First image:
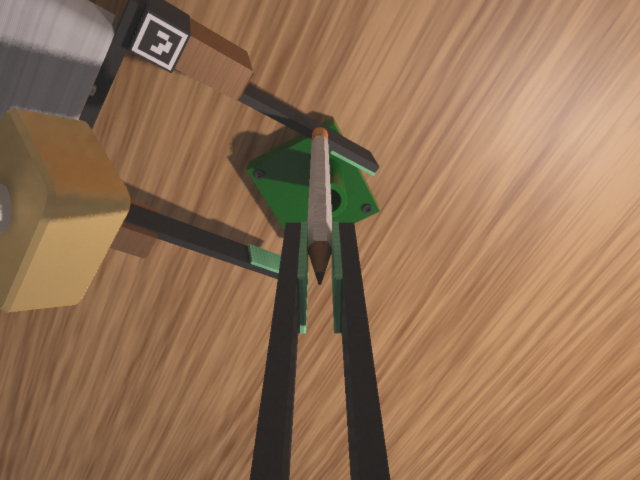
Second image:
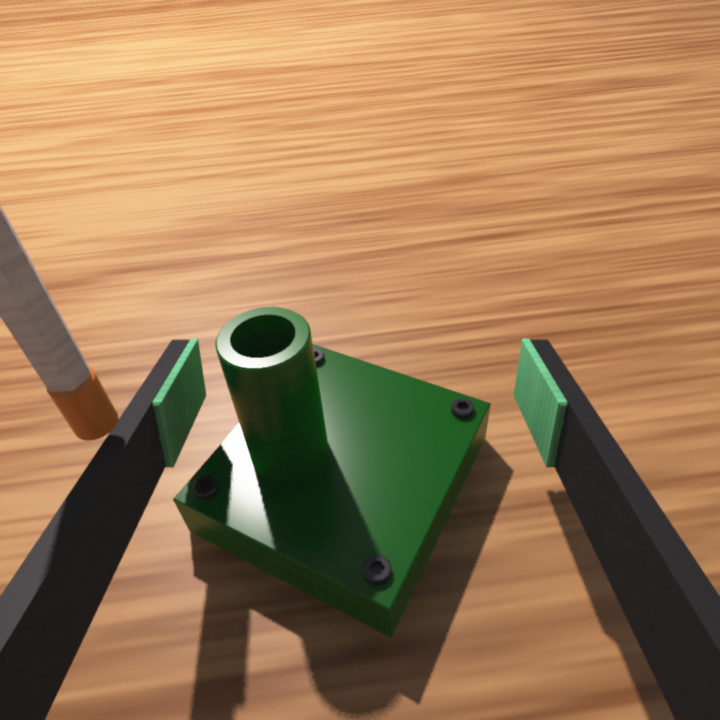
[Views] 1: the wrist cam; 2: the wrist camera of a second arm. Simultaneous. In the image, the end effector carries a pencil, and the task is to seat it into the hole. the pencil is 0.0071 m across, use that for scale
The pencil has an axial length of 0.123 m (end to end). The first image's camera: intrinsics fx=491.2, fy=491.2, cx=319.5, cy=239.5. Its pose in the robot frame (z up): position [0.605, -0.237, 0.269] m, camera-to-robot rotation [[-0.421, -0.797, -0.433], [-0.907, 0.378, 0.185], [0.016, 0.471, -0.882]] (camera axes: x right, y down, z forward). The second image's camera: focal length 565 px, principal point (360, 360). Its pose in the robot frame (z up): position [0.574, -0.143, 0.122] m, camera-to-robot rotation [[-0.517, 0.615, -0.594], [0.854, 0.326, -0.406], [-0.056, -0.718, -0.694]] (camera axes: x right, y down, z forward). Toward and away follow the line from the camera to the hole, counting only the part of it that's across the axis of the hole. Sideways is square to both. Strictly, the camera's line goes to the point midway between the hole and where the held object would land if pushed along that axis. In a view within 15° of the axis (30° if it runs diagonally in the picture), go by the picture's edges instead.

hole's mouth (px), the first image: (328, 200)
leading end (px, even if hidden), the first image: (319, 134)
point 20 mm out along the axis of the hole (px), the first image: (329, 218)
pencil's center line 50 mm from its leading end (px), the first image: (319, 173)
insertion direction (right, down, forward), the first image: [-0.02, -0.47, 0.88]
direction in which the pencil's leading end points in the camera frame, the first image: [0.00, -0.47, 0.88]
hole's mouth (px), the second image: (262, 335)
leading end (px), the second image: (98, 426)
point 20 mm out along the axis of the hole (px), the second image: (241, 246)
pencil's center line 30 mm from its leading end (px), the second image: (11, 281)
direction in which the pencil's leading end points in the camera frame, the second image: [0.05, 0.71, 0.70]
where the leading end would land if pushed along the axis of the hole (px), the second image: (99, 427)
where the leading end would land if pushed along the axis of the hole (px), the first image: (319, 134)
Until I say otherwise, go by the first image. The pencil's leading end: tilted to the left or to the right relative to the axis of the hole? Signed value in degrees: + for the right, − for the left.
1
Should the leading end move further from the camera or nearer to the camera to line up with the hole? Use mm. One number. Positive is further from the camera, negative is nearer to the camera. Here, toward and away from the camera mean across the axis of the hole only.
33
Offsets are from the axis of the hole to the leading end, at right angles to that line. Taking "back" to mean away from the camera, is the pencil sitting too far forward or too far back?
too far forward
